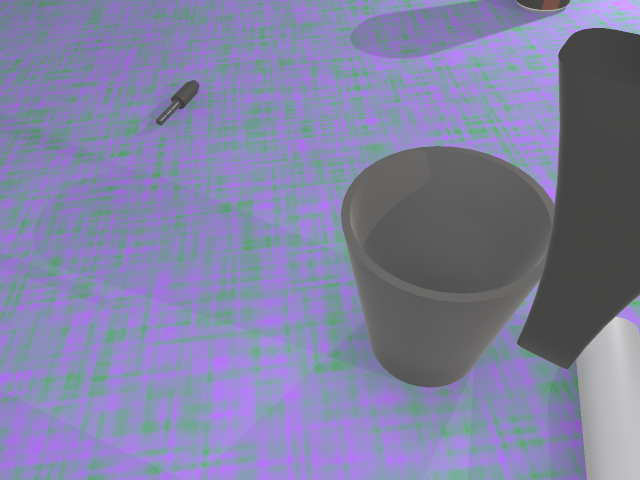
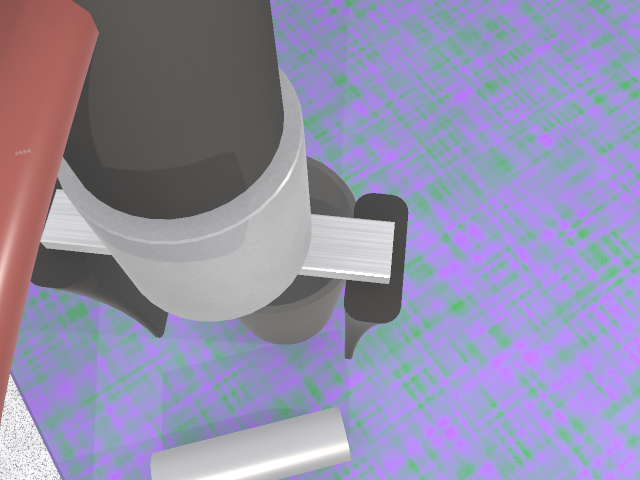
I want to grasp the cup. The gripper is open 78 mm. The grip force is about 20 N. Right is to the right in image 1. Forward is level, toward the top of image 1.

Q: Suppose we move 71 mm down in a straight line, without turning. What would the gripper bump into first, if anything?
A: Nothing
